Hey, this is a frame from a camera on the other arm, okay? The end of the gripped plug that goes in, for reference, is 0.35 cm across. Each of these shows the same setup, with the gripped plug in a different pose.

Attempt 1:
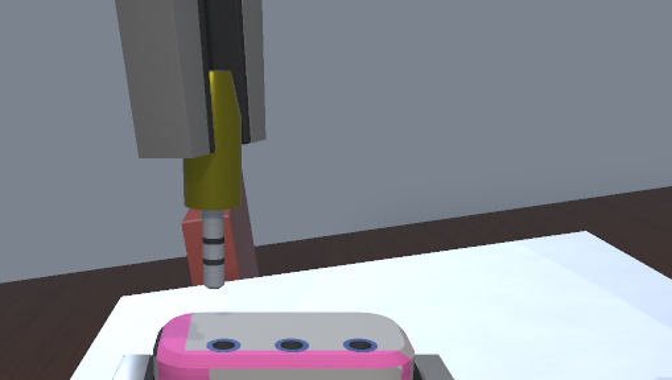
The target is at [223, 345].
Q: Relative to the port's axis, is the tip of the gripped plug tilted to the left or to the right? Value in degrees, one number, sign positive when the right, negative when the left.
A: 0
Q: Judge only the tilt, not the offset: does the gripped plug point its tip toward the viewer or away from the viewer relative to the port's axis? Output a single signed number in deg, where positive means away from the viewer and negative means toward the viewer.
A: -1
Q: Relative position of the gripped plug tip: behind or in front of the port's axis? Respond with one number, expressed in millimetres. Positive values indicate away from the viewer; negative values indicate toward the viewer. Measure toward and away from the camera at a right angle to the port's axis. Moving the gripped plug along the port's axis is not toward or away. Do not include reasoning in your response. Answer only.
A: 1.0
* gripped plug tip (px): [214, 286]
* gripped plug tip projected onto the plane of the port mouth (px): [215, 343]

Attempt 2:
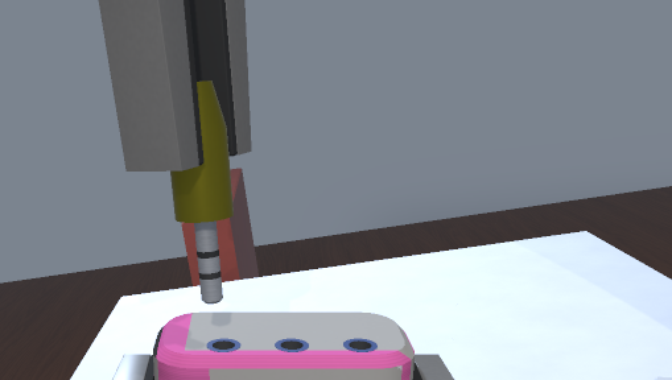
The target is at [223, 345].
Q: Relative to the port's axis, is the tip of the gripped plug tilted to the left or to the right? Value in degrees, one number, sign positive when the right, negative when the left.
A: 4
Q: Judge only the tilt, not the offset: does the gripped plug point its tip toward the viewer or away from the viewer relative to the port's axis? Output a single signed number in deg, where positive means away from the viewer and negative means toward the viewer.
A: -3
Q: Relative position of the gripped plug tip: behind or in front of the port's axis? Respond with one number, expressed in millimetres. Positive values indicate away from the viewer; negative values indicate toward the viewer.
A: -2.5
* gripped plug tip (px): [212, 301]
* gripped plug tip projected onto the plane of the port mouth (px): [213, 351]

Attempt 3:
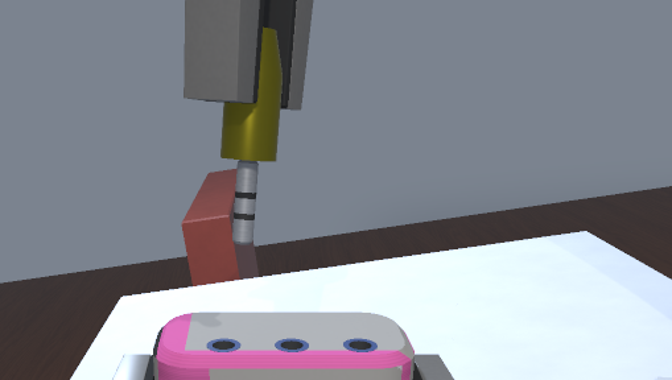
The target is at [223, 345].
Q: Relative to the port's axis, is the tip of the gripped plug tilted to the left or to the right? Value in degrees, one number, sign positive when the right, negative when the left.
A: -4
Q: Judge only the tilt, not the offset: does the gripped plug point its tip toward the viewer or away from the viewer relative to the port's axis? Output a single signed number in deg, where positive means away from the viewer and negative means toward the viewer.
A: -8
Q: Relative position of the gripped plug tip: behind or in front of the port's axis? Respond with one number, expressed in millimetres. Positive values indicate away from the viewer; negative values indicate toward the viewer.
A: 5.0
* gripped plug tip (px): [242, 243]
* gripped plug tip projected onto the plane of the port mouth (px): [242, 333]
